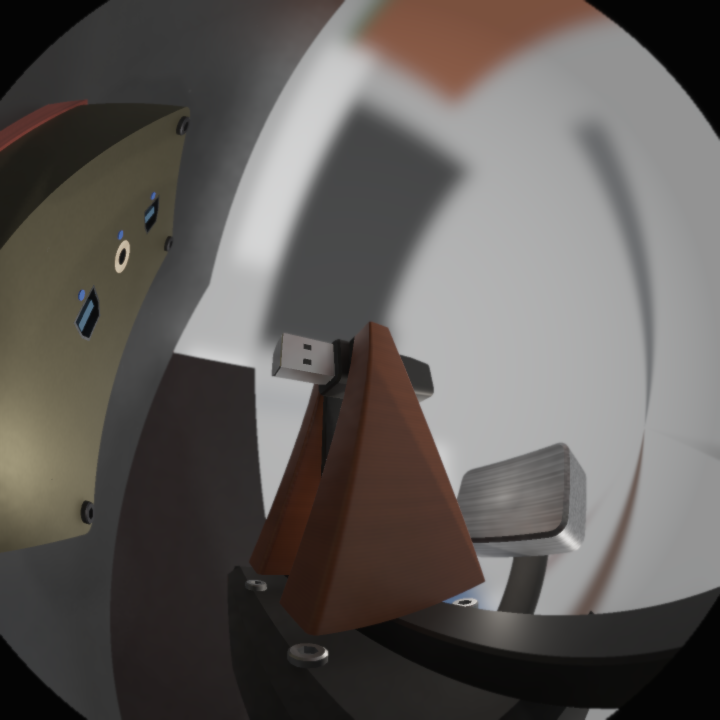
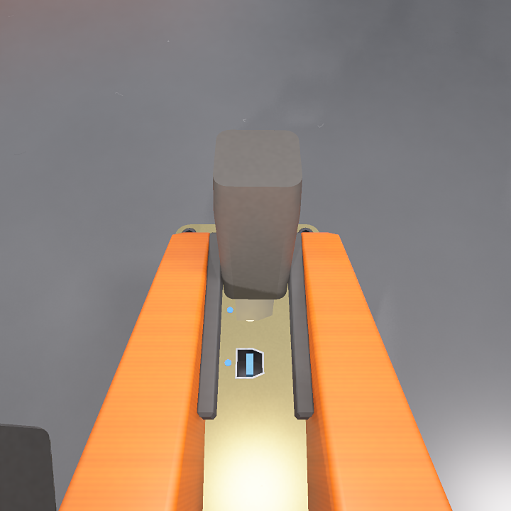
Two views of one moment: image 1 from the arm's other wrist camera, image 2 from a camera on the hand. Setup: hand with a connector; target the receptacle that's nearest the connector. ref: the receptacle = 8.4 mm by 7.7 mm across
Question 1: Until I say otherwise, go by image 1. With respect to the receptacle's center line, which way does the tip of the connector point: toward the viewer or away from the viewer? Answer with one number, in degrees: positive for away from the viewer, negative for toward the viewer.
-1
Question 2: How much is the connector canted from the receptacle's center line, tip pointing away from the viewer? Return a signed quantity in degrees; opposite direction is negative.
-1
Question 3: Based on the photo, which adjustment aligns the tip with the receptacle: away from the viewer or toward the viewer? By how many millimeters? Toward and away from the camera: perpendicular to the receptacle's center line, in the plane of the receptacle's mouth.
1.4 mm toward
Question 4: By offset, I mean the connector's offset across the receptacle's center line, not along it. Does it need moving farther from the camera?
No.
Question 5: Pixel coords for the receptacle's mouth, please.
[89, 315]
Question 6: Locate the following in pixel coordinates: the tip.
[276, 357]
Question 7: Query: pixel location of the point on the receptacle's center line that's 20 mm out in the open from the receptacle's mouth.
[172, 332]
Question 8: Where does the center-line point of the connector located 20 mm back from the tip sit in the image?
[357, 373]
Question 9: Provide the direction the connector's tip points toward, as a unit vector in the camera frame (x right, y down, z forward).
[-0.88, -0.18, -0.45]
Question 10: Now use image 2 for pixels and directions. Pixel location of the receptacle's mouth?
[249, 363]
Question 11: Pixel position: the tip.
[254, 303]
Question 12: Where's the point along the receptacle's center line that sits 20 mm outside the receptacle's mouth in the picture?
[248, 340]
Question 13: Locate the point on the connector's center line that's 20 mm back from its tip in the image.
[255, 250]
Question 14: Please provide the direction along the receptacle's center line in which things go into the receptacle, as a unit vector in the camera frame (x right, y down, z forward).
[0.00, 0.54, 0.84]
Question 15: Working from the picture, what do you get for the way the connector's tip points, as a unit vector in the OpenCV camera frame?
[-0.01, 0.55, 0.84]
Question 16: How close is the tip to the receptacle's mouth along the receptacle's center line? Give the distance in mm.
42.3 mm
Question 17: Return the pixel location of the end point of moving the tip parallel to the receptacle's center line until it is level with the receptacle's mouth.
[254, 362]
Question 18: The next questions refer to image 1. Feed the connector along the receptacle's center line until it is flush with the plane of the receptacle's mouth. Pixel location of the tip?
[91, 320]
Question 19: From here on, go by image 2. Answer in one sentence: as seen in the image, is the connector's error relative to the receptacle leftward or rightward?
Its error is rightward.
